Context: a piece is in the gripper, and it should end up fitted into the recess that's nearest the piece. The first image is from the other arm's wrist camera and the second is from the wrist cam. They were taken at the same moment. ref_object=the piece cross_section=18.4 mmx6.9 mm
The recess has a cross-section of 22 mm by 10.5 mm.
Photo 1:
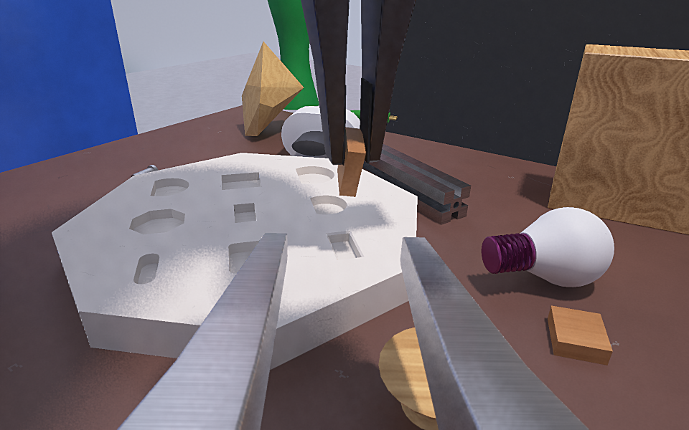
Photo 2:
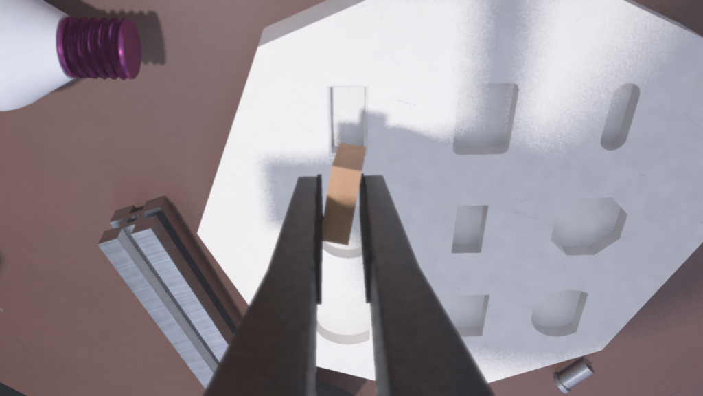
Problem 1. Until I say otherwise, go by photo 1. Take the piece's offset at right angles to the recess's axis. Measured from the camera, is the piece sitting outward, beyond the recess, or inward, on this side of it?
Outward
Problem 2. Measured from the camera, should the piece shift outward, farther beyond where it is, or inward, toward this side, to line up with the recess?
Inward
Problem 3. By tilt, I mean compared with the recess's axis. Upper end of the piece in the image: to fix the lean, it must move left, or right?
left
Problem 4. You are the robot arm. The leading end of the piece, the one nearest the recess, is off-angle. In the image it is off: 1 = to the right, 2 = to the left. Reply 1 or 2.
2
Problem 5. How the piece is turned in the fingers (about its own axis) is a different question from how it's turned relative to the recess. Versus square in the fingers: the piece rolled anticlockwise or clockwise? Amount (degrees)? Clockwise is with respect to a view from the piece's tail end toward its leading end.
10 degrees clockwise
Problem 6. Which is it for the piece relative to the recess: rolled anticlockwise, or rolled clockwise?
Clockwise
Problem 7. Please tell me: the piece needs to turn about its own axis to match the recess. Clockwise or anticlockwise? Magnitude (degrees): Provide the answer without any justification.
9 degrees anticlockwise
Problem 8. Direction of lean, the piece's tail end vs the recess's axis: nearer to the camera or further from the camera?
Nearer
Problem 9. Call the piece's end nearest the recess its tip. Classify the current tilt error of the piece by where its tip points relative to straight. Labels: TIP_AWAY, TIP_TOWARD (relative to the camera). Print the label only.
TIP_AWAY
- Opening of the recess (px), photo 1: (344, 244)
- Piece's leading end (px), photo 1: (346, 182)
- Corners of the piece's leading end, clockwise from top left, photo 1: (337, 169), (352, 171), (355, 197), (339, 195)
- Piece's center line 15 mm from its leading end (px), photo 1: (352, 153)
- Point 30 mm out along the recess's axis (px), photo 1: (344, 183)
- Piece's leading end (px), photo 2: (347, 178)
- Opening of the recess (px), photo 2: (348, 122)
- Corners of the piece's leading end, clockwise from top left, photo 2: (340, 142), (366, 147), (354, 212), (329, 208)
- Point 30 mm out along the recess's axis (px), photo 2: (351, 173)
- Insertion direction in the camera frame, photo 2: [-0.04, -0.56, 0.83]
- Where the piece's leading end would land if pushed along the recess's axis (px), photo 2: (344, 127)
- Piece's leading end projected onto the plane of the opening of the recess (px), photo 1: (345, 242)
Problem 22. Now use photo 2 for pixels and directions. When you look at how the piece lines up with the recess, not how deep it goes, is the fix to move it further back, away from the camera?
No
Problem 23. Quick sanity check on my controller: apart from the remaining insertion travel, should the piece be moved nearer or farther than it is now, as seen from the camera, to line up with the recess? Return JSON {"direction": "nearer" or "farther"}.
{"direction": "nearer"}
